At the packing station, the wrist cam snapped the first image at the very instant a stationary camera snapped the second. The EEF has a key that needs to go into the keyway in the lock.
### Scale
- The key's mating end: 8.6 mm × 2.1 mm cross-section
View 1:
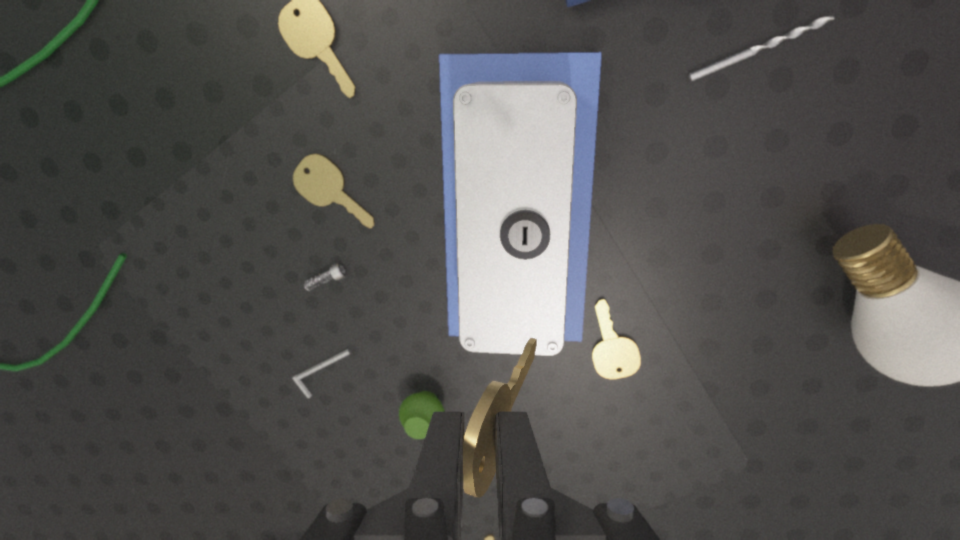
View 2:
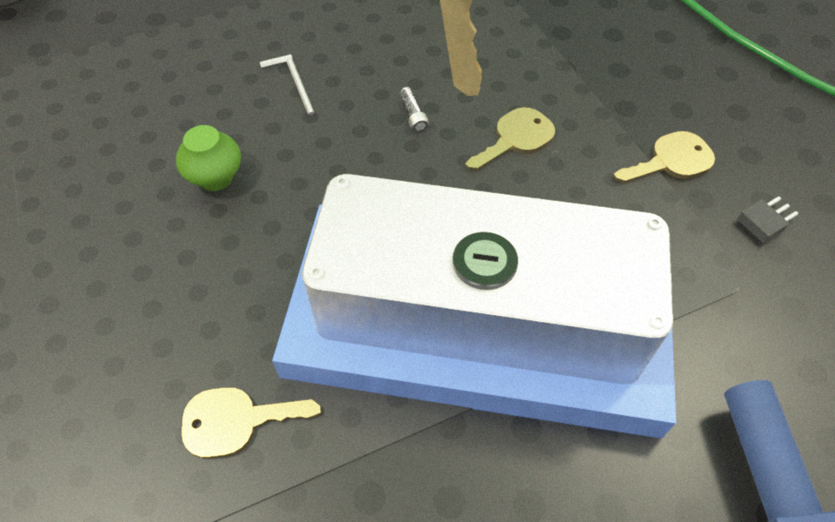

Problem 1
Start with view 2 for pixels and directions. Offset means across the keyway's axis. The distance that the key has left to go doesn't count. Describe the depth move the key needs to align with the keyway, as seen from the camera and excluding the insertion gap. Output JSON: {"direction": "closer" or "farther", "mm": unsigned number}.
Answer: {"direction": "farther", "mm": 5.4}

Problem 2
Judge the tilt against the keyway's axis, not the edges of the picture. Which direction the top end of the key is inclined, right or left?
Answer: It is inclined to the left.

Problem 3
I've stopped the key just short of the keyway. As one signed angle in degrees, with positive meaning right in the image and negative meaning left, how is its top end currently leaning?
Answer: -13°

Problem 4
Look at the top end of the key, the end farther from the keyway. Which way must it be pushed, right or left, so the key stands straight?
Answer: Right

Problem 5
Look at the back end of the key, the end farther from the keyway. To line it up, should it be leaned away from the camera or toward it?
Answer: Toward it

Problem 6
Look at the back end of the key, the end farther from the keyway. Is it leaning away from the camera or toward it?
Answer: Away

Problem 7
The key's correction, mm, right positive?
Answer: 9.4 mm

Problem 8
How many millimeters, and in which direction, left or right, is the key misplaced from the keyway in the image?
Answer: 9.4 mm, left
